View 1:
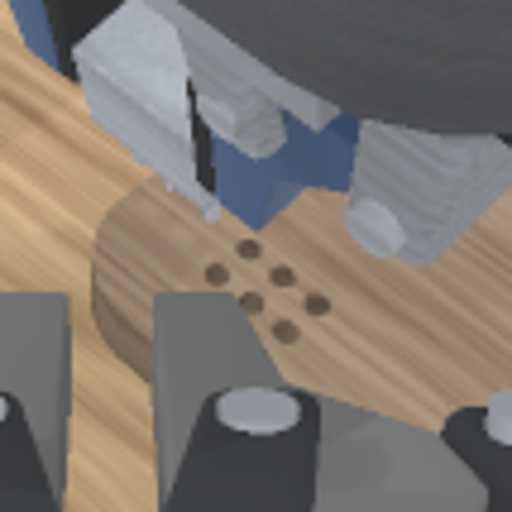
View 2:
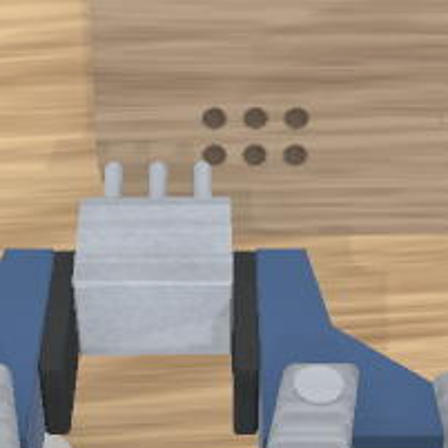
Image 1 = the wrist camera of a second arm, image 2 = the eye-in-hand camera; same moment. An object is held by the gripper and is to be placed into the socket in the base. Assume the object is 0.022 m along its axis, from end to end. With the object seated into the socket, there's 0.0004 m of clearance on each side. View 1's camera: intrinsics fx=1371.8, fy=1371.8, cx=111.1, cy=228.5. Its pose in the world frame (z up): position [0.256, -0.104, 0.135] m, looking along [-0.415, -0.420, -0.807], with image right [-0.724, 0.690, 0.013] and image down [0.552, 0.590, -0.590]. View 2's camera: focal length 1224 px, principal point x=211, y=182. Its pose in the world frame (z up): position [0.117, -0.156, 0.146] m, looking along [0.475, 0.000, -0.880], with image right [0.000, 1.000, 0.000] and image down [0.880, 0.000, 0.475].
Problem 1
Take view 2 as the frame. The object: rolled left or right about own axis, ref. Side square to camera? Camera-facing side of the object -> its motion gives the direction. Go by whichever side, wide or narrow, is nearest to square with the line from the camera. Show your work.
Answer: Across its tip, its midline runs from x=109, y=185 to x=207, y=184
Square to the camera, that would run from x=109, y=183 to x=207, y=186
So it's rolled about 3° left
Answer: Left

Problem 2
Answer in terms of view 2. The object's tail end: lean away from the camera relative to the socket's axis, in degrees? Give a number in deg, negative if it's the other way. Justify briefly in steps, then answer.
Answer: If it were straight, the object would be seen about 29° from end-on
It's seen about 41° from end-on
Its tail end leans 41 - 29 = 12° away from the camera, so its tip points toward the camera
Answer: 12

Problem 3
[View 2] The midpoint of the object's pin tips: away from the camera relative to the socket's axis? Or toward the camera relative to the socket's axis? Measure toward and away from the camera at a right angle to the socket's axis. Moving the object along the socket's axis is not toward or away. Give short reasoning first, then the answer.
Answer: View 2: tip at x=158, y=185, socket at x=255, y=138
View 1: tip at x=192, y=169, socket at x=267, y=288
Let g be the gap along the axis, d the offset away from view 2's camera, and s the offset to the right in view 2
s ≈ -11.6 mm
In view 2 it looks 4.7 mm out along the axis: 0.44 g + 0.89 d + 0.08 s = 4.7
In view 1 it looks 10.9 mm out along the axis: 0.56 g - 0.68 d - 0.46 s = 10.9
Solving: g = 11.0 mm, d = 0.9 mm
Answer: Away
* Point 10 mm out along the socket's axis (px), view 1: x=277, y=234
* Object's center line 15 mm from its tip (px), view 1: x=179, y=94
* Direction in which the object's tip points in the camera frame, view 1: [0.14, 0.45, 0.88]
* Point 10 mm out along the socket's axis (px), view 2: x=257, y=175
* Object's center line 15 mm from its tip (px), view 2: x=155, y=276
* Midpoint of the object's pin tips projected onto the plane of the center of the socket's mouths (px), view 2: x=161, y=143
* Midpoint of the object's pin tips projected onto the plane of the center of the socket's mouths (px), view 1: x=186, y=229

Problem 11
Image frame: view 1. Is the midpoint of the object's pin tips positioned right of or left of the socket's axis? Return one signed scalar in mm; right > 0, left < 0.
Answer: -9.8

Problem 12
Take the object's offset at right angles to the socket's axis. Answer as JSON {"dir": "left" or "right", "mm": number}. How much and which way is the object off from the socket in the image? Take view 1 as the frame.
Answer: {"dir": "left", "mm": 9.8}

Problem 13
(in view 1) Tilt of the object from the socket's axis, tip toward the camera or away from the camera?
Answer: Away

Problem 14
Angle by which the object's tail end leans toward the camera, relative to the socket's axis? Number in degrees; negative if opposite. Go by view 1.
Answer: 10

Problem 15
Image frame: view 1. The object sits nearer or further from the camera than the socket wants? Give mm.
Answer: Further, 6.4 mm.

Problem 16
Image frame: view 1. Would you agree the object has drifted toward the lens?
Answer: No
